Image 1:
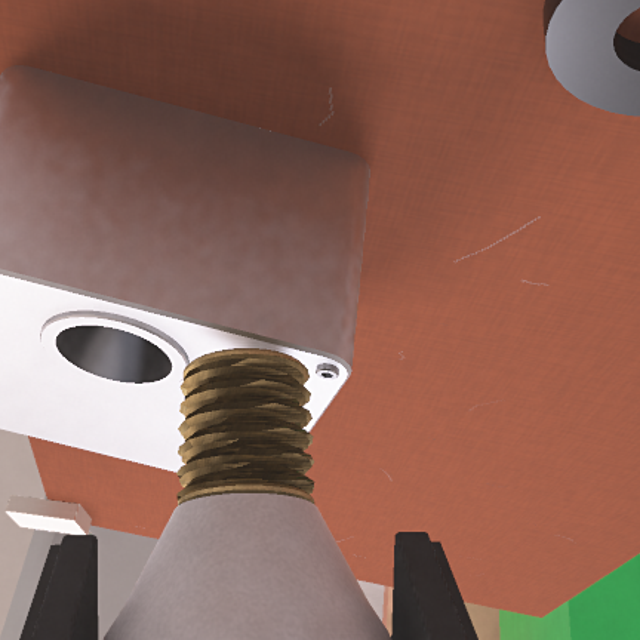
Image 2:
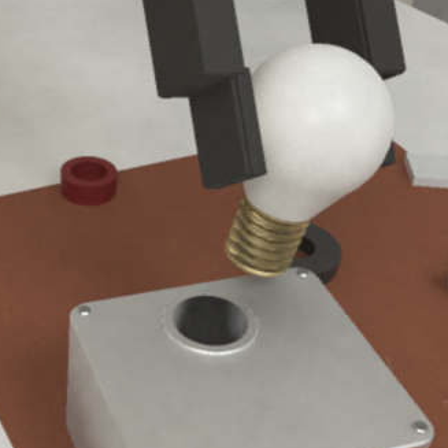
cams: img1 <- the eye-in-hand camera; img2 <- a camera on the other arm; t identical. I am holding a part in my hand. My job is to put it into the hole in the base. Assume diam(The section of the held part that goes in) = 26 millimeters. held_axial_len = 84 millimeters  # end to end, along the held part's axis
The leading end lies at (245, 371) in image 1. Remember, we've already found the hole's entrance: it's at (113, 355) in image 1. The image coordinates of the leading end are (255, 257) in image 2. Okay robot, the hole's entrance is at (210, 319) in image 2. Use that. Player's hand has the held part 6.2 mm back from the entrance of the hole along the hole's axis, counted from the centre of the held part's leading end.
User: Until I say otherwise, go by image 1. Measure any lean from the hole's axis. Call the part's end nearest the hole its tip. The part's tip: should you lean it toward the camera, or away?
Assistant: away

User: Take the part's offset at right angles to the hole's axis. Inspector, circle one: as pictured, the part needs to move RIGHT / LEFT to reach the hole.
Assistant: Left

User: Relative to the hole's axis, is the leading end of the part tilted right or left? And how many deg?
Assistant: 11° left

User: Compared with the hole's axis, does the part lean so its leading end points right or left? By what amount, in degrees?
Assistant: 11° left
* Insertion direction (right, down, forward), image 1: [0.16, -0.72, 0.67]
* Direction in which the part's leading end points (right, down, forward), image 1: [-0.01, -0.78, 0.62]
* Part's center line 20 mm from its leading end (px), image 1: (245, 476)
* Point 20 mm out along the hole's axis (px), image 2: (216, 275)
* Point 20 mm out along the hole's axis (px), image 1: (87, 444)

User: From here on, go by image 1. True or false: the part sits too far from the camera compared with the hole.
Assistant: False

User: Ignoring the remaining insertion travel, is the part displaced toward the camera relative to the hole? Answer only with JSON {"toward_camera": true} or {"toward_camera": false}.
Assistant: {"toward_camera": true}
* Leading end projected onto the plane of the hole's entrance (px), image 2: (253, 270)
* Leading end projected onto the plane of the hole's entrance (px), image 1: (250, 342)
